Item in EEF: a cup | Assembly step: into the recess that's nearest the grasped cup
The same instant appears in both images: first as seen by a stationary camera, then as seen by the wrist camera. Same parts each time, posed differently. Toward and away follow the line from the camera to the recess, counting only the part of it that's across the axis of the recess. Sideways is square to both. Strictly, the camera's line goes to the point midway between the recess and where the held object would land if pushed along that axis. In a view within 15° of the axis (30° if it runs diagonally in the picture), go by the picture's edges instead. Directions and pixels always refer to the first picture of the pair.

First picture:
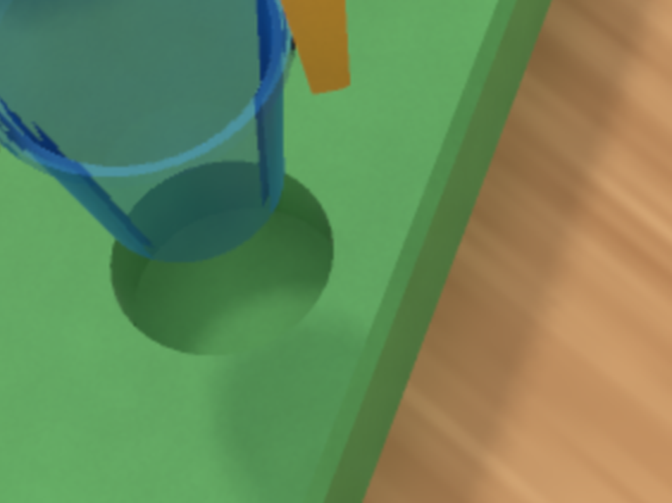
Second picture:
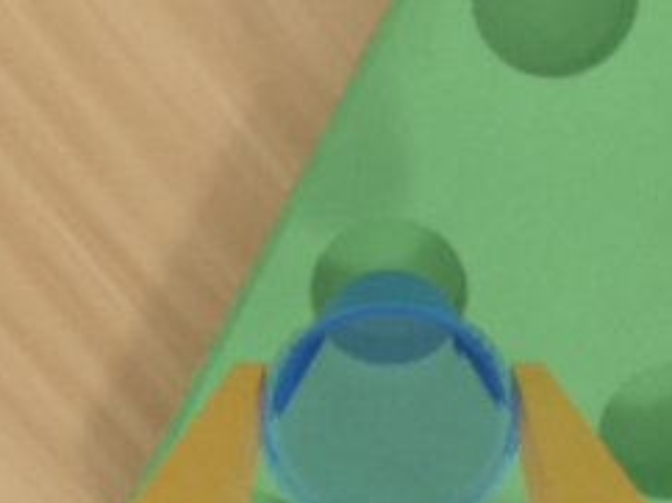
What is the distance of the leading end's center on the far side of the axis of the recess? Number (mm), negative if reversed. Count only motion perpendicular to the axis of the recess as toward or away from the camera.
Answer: 0

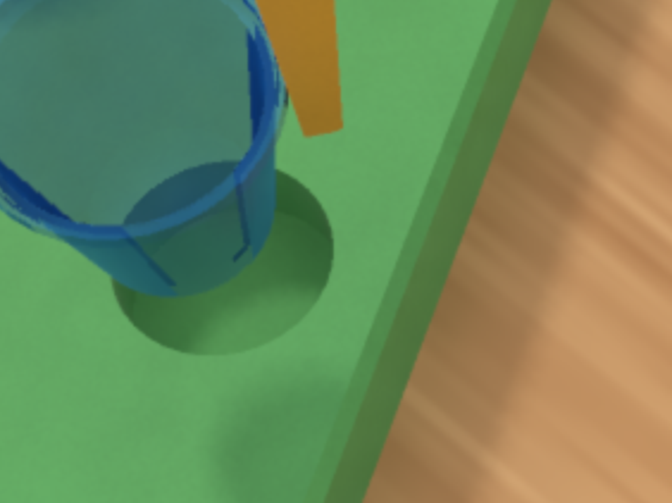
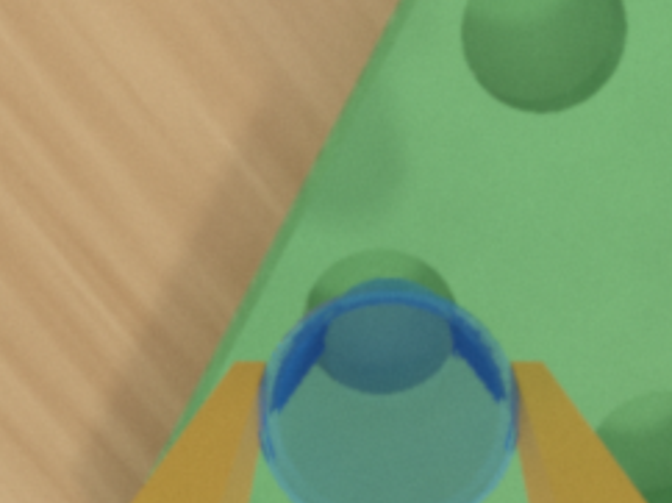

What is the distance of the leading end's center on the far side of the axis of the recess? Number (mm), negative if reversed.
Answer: -4

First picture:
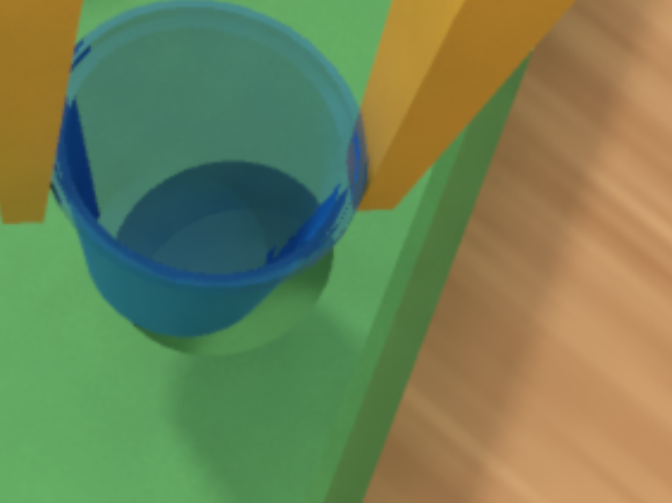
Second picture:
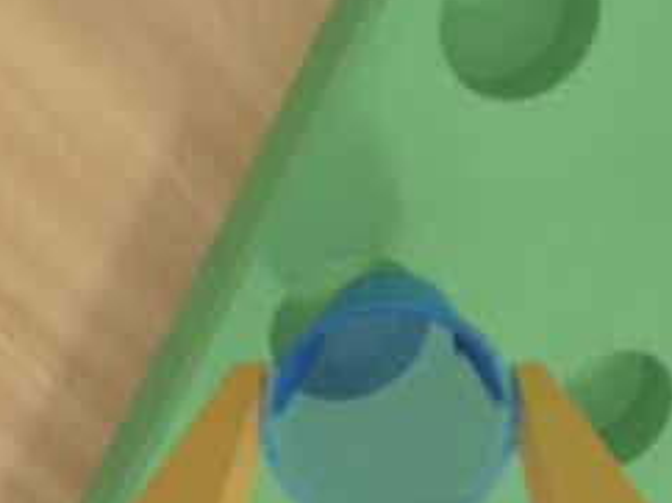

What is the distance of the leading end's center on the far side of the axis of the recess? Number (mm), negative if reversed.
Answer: -3
